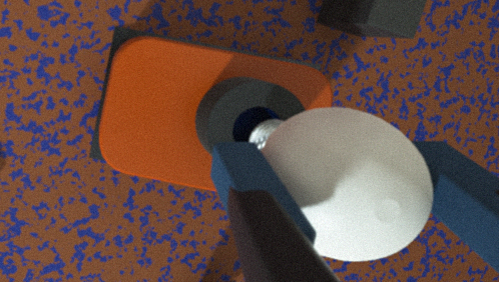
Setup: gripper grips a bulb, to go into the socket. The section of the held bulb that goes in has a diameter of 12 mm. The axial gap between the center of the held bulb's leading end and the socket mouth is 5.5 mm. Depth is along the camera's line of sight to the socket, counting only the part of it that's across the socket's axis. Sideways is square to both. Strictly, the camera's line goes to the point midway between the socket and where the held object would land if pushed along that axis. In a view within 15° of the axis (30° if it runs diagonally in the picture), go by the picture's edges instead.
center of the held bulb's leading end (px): (272, 142)
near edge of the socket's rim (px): (236, 118)
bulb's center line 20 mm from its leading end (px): (315, 167)
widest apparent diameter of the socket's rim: 52 px
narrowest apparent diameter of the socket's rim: 49 px
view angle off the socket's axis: 24°
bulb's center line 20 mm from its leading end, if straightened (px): (315, 167)

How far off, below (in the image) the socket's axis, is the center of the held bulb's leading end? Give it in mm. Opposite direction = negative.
0.5

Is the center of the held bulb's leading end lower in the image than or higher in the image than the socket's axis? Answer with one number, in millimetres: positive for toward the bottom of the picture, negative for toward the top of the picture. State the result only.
0.5

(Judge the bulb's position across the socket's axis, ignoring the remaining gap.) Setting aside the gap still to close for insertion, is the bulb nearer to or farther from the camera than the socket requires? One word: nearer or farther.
farther

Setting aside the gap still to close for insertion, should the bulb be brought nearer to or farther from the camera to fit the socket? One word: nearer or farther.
nearer
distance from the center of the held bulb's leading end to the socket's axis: 2.0 mm
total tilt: 0°
